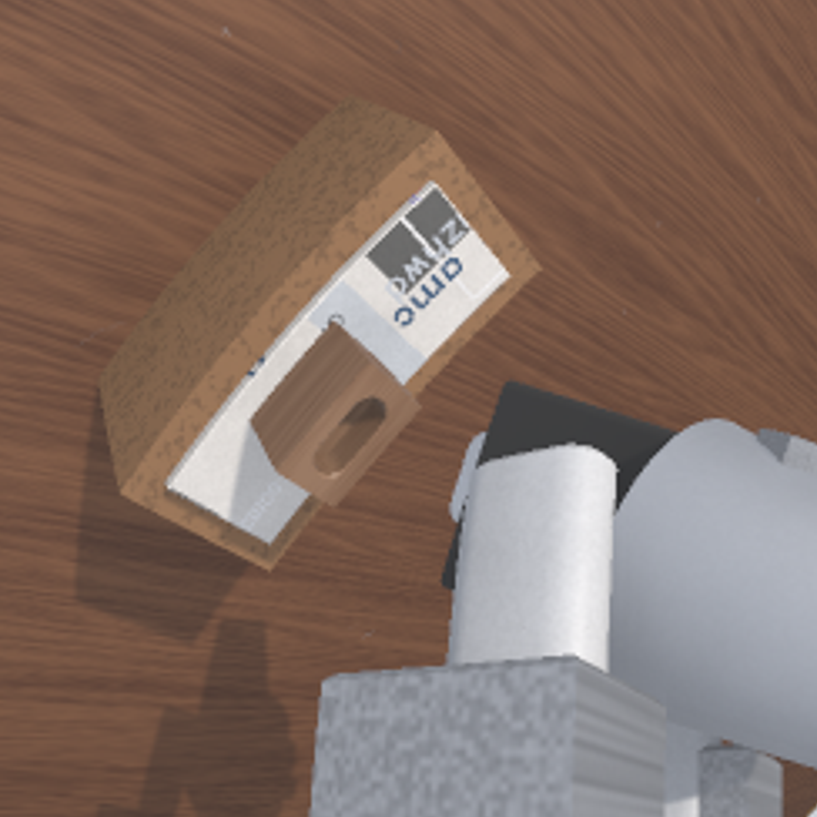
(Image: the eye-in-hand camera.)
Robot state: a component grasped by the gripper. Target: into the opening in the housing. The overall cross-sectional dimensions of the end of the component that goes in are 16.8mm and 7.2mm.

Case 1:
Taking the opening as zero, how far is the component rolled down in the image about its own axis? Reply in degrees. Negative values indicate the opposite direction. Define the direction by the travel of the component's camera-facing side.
18
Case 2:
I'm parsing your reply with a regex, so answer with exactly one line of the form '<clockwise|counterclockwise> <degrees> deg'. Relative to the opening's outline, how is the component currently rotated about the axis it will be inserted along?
counterclockwise 18 deg
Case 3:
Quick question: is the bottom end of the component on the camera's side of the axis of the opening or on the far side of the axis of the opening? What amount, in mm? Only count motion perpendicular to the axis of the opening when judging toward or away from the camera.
far side, 6.3 mm
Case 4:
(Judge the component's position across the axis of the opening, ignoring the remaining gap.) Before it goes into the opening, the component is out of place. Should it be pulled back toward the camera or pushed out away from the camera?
Pulled back
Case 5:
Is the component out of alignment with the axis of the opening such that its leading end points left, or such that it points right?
left
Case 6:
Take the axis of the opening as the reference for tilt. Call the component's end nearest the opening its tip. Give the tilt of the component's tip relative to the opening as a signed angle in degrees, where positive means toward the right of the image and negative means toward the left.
-17°
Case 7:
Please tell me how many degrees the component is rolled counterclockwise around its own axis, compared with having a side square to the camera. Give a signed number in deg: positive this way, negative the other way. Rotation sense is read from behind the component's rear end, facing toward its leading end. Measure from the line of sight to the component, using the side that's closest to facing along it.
8
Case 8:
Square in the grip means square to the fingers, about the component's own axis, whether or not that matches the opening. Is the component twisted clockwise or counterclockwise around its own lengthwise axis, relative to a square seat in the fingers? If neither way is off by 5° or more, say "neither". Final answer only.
counterclockwise
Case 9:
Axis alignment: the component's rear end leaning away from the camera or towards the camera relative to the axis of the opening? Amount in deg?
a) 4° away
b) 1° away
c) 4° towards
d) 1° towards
c
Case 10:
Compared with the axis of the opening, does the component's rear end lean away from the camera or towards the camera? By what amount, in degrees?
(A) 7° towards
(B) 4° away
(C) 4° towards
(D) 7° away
C
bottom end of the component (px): (473, 477)
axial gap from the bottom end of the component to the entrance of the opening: 23.1 mm
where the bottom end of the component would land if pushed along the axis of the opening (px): (417, 414)
